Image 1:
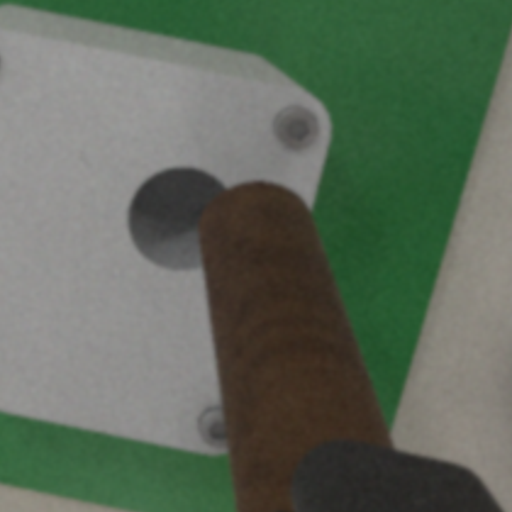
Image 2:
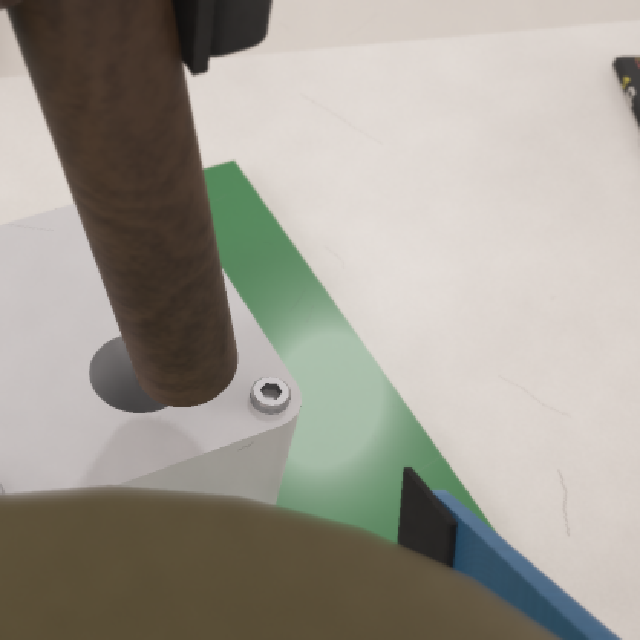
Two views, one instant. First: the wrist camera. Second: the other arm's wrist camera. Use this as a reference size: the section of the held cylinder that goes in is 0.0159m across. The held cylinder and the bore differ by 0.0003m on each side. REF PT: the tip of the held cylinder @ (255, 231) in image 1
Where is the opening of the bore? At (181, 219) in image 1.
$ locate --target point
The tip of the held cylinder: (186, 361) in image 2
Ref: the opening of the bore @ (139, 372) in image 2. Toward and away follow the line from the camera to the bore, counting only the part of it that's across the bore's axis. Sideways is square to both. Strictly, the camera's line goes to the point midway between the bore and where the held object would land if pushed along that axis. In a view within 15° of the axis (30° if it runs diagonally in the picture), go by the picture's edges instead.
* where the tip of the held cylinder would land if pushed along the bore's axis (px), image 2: (181, 404)
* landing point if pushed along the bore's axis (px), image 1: (243, 208)
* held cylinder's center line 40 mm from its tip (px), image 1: (306, 438)
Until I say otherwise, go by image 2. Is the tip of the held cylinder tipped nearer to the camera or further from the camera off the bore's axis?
further
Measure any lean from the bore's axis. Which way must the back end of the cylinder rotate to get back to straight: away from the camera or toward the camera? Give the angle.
Away from the camera, 7.9°
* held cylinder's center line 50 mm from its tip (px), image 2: (125, 136)
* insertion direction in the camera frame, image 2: [-0.02, 0.55, 0.84]
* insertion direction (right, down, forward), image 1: [0.05, -0.19, 0.98]
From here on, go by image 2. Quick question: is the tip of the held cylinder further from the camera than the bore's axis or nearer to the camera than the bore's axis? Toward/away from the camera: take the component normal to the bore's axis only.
nearer
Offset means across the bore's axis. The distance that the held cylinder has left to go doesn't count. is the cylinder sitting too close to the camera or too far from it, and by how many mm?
too close to the camera, 5.9 mm
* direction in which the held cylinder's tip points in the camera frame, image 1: [0.07, -0.42, 0.90]
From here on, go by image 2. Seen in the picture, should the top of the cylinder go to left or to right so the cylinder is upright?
right
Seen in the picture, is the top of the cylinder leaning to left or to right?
left
